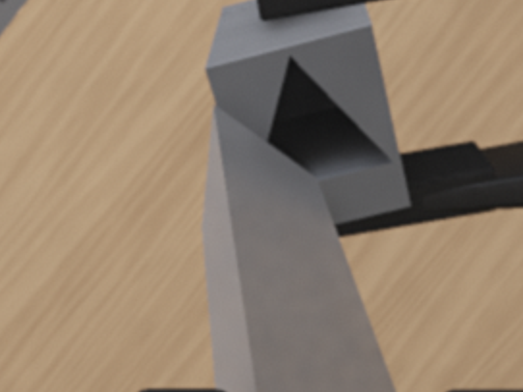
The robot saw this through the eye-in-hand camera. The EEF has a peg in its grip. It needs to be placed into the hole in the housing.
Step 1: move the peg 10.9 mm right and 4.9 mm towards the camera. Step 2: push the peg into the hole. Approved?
No. Swing the peg's rear end 6 deg left, pivoting on its tip. Twist it 7 deg clockwise, as seen from its rear end. Then make that move, and push it straight in.
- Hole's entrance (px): x=312, y=140
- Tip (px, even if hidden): x=243, y=169
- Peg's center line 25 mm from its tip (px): x=256, y=231
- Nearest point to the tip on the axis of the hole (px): x=312, y=142
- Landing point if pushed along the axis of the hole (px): x=244, y=166
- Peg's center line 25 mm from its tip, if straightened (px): x=236, y=231
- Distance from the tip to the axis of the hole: 12.0 mm
